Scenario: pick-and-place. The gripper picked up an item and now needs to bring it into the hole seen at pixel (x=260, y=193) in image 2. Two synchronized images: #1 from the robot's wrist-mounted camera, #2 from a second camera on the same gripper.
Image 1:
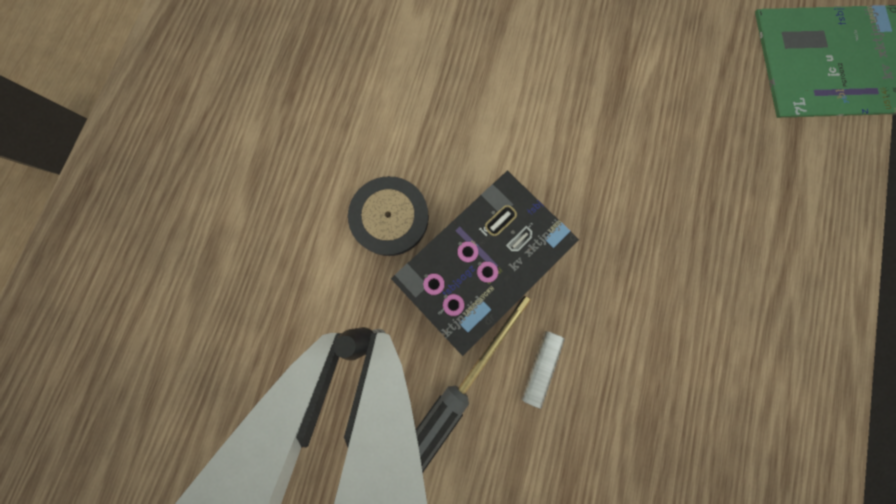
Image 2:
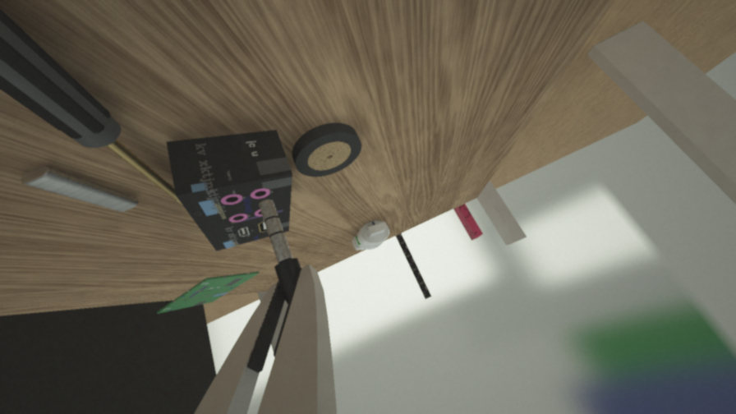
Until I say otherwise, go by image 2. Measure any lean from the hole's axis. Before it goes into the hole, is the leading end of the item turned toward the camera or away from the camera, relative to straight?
toward
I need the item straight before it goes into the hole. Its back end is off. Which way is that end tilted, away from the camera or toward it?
Away from the camera.
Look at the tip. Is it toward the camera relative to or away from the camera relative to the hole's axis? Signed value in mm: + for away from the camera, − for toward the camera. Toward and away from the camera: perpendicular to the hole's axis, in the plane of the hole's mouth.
-34.4
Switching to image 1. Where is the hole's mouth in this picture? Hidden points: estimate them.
(433, 284)
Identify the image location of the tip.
(379, 335)
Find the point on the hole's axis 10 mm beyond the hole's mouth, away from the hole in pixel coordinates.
(433, 283)
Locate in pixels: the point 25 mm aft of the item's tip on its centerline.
(366, 339)
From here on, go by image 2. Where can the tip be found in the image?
(265, 201)
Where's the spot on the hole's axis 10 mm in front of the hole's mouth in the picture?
(264, 208)
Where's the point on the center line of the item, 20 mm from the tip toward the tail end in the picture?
(278, 241)
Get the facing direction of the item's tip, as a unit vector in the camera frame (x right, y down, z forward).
[-0.40, -0.87, 0.27]
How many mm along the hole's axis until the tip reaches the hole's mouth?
23.7 mm
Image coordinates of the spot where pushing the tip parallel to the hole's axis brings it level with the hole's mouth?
(252, 159)
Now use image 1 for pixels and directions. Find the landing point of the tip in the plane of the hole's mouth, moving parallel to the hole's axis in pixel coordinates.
(389, 330)
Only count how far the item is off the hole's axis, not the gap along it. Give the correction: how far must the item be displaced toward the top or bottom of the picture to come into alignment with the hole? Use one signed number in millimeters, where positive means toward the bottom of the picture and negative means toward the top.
-24.7 mm
